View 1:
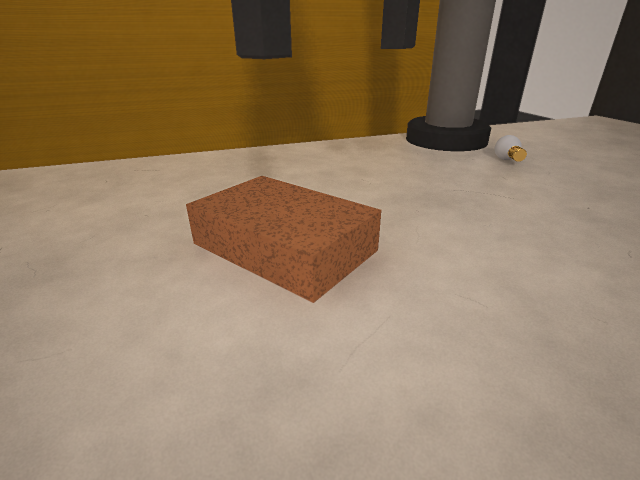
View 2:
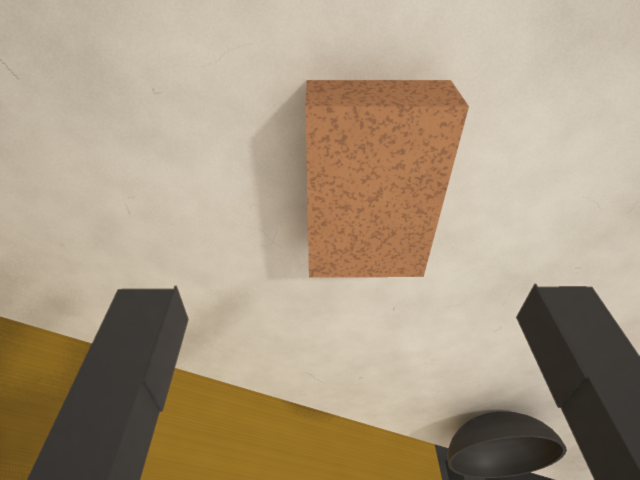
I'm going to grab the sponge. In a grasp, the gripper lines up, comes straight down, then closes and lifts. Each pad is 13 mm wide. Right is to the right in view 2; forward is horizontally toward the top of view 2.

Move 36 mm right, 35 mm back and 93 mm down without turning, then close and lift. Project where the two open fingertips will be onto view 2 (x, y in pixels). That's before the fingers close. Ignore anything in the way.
(322, 196) and (498, 195)

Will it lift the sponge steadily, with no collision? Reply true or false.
false
